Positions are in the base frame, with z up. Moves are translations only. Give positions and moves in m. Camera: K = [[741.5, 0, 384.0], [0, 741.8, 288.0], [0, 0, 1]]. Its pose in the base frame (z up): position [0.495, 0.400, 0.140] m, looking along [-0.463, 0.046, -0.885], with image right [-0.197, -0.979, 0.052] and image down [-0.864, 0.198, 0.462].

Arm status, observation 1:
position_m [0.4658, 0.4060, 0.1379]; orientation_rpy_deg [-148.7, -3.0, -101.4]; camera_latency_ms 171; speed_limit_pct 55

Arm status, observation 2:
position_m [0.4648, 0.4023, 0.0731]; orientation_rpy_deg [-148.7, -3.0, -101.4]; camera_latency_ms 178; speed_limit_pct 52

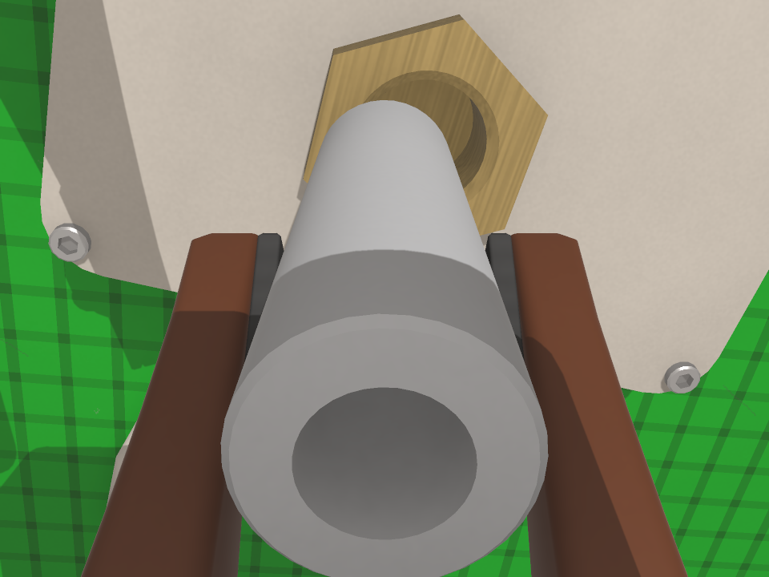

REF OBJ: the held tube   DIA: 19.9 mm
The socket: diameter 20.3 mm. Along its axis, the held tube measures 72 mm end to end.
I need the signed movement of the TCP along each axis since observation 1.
[-0.0010, -0.0037, -0.0648]

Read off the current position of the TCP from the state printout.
[0.4648, 0.4023, 0.0731]

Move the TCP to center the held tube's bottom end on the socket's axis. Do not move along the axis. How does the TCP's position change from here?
[-0.0002, -0.0067, 0.0000]

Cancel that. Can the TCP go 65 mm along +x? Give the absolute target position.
[0.5298, 0.4023, 0.0731]
